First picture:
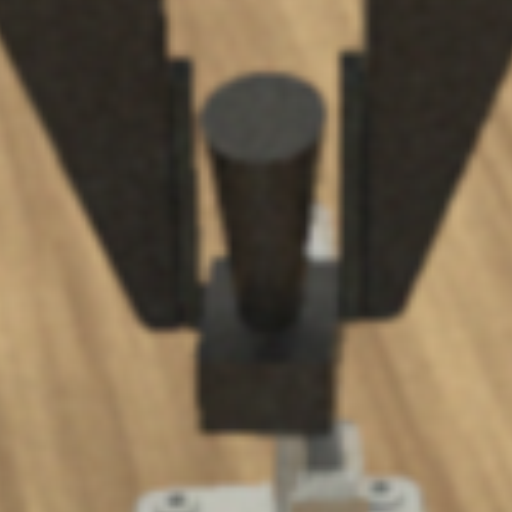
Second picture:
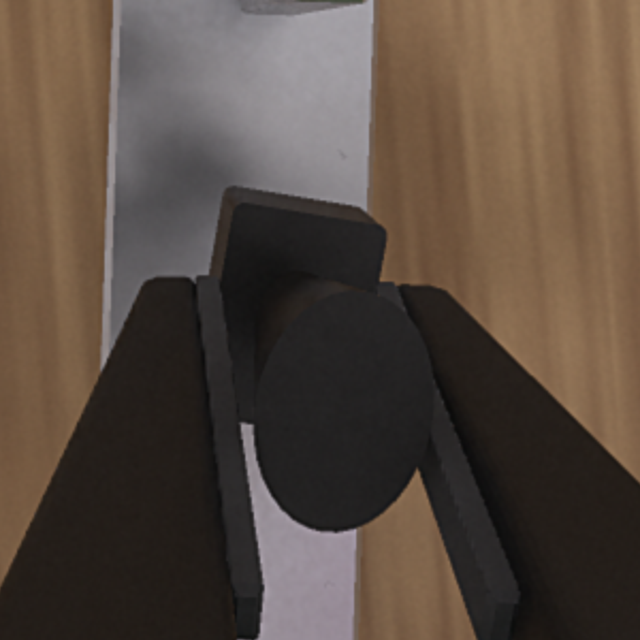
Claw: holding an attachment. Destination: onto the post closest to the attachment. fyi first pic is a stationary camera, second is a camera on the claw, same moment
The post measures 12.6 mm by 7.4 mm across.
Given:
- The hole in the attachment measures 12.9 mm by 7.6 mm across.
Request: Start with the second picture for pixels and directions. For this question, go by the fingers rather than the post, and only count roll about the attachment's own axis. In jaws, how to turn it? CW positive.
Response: -7°
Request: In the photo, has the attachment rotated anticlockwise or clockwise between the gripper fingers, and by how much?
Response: It has rotated 7° clockwise between the fingers.
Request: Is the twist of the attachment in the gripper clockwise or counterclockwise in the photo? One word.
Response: clockwise
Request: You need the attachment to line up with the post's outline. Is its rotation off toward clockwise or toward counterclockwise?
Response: It's off toward clockwise.
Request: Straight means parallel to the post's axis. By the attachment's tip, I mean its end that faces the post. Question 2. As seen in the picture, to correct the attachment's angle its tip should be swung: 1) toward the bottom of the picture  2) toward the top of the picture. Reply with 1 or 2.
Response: 1
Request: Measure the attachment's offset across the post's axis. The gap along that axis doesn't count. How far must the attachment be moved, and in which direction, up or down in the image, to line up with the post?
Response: 10.5 mm down
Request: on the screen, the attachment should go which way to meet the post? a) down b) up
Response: a
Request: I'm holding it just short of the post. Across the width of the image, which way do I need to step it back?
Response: To the right.
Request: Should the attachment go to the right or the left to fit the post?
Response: It should go to the right.
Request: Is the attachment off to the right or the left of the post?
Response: It's off to the left.
